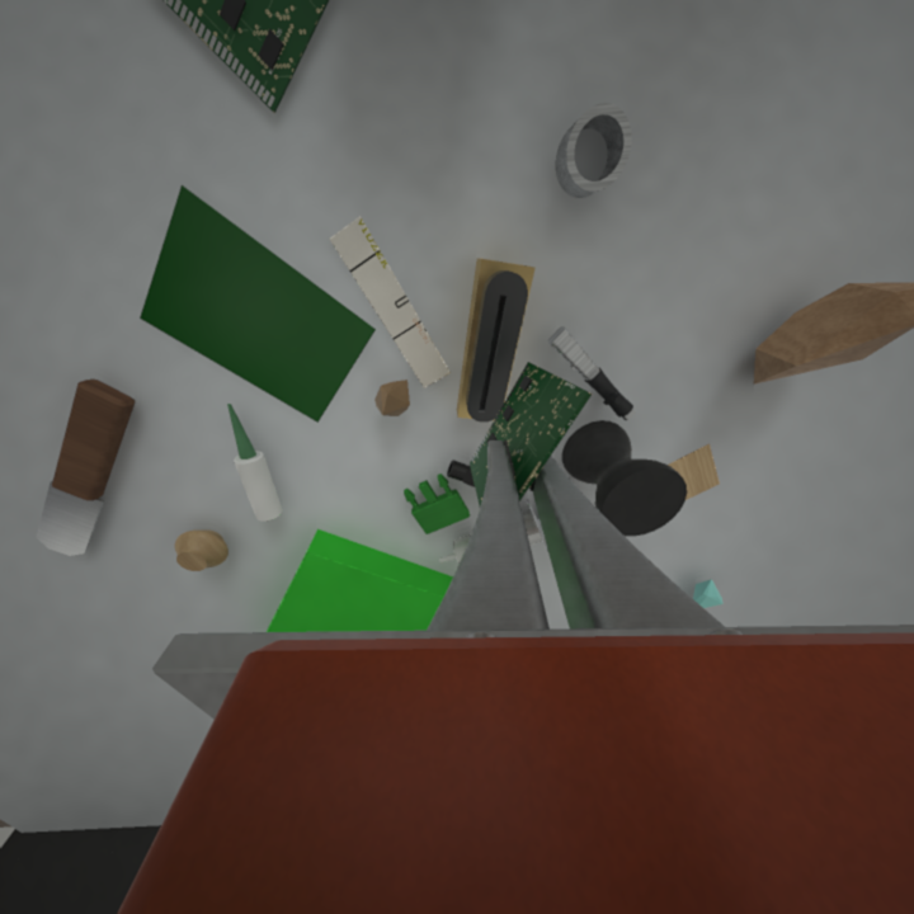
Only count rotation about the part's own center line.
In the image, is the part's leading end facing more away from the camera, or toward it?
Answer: Away

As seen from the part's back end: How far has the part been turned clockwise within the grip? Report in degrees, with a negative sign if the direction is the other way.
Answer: 29

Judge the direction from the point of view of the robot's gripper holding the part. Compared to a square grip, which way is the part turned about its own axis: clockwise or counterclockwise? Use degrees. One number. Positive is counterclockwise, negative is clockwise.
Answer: -29

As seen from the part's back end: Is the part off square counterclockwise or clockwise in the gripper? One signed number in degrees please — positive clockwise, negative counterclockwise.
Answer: 29
